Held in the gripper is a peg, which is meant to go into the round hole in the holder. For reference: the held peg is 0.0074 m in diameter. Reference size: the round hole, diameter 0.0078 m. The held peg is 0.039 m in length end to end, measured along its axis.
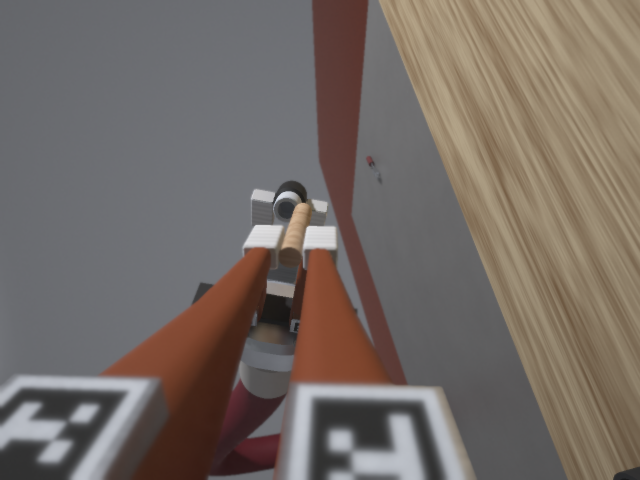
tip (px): [303, 211]
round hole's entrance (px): [286, 210]
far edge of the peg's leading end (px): [300, 219]
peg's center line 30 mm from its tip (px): [293, 244]
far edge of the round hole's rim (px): [284, 218]
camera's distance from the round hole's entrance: 14.8 cm
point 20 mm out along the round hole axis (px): [280, 226]
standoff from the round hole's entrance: 5 mm
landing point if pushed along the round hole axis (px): [304, 207]
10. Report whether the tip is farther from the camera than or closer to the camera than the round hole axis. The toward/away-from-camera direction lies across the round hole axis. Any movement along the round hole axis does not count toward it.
closer
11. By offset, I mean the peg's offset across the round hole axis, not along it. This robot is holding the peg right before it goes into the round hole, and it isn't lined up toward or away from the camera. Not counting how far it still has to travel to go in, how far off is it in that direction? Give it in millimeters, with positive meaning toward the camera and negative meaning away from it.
+3 mm
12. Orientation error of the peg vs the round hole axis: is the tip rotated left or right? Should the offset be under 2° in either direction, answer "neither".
neither
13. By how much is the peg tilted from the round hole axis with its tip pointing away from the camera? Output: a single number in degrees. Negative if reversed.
-4
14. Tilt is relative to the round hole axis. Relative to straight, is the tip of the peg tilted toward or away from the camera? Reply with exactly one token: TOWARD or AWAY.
TOWARD
